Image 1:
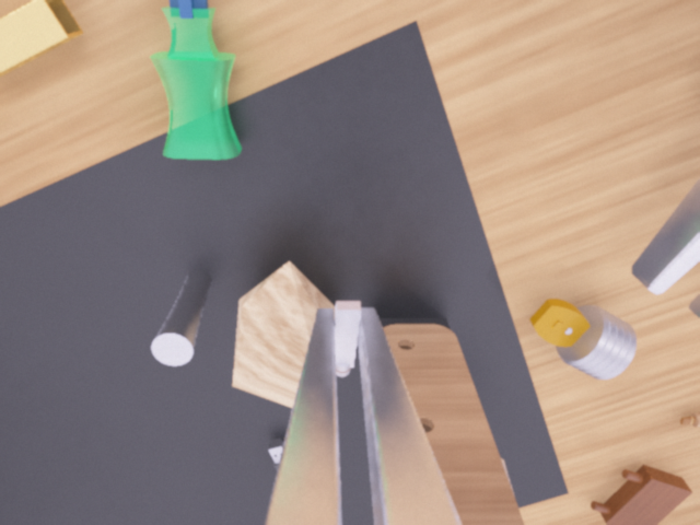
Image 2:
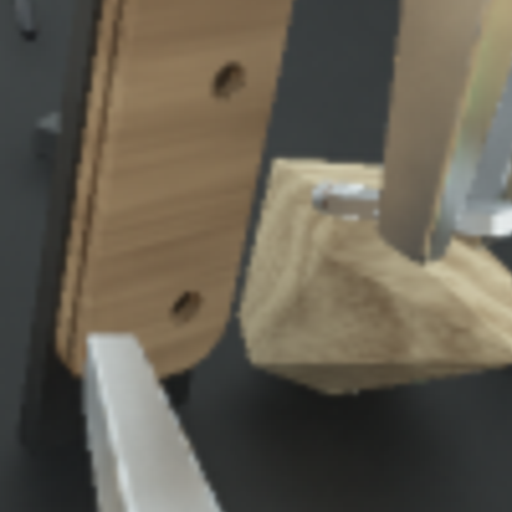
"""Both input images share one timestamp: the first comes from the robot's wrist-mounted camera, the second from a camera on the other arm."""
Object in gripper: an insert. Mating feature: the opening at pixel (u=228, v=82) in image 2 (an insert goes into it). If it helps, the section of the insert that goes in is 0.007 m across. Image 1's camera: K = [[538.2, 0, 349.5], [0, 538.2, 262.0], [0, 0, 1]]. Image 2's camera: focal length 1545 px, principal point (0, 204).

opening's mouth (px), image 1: (423, 424)
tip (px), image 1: (341, 369)
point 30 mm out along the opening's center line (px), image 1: (431, 362)
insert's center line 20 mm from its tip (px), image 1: (344, 344)
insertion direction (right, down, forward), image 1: [-0.02, 0.88, 0.48]
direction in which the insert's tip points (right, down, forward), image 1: [-0.06, 0.63, 0.77]
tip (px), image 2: (324, 197)
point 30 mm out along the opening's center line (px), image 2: (343, 151)
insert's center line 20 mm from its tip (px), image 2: (397, 206)
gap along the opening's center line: 3 mm
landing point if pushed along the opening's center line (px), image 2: (315, 191)
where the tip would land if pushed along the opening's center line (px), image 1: (341, 374)
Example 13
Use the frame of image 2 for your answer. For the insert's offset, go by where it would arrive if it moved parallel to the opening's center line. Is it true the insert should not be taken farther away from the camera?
Yes
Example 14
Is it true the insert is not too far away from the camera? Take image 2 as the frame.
No
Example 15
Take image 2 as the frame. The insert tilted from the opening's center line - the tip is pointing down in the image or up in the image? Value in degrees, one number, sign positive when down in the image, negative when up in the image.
+18
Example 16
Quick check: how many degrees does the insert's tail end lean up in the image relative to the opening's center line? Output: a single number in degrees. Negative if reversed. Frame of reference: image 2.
+18
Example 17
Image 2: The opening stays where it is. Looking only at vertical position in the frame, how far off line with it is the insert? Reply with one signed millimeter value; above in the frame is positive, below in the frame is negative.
-9 mm
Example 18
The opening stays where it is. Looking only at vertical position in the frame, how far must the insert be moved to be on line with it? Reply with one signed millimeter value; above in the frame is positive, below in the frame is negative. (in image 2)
+9 mm
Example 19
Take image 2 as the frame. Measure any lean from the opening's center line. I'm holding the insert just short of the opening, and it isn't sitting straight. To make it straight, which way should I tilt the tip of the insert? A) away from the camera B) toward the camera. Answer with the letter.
B
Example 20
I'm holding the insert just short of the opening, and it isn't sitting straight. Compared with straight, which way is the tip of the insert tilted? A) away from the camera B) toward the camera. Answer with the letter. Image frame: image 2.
A
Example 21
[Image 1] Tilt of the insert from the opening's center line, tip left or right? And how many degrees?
4° left
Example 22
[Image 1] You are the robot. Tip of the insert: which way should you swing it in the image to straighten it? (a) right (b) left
a
